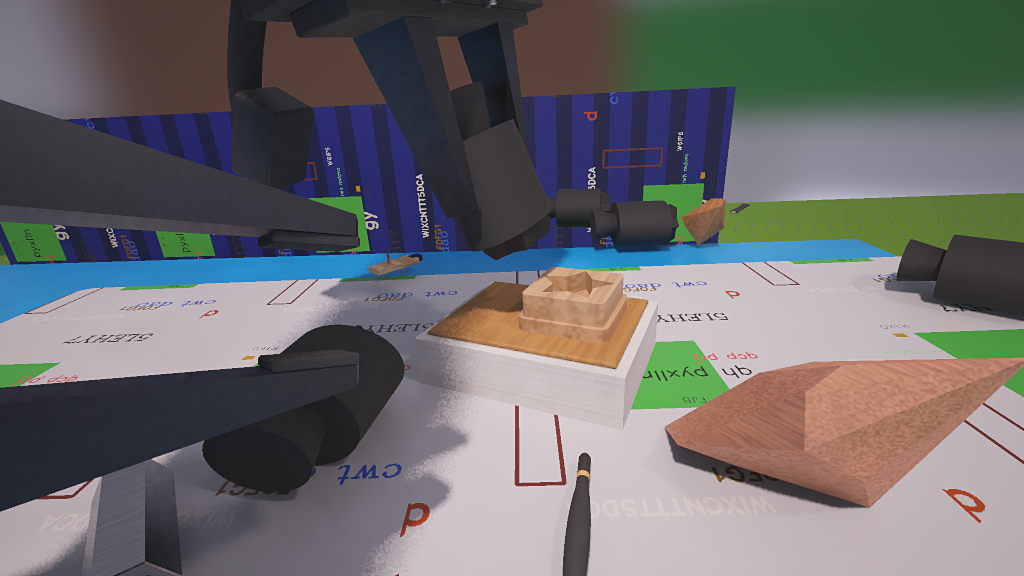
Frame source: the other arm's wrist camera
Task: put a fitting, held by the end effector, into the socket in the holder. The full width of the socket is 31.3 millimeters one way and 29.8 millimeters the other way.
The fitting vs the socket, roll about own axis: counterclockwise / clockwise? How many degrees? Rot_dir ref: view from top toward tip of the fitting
Counterclockwise, 2 deg
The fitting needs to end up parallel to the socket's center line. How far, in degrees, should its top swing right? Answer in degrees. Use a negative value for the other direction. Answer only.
22
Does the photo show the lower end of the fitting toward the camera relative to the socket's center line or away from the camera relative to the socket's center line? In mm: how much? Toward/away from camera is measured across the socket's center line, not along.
Away, 6.3 mm
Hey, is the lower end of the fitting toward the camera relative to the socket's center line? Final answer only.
No
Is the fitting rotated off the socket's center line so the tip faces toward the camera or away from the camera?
Toward
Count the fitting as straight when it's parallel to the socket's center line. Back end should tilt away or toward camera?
toward
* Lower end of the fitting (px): x=520, y=245
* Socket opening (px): x=574, y=283
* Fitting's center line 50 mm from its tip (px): x=467, y=132
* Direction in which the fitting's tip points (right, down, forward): [0.42, 0.87, 0.28]
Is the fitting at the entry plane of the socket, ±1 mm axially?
No
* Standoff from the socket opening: 15.0 mm
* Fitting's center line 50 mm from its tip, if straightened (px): x=515, y=120
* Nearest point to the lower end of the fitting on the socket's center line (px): x=574, y=248
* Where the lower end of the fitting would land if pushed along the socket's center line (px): x=521, y=279
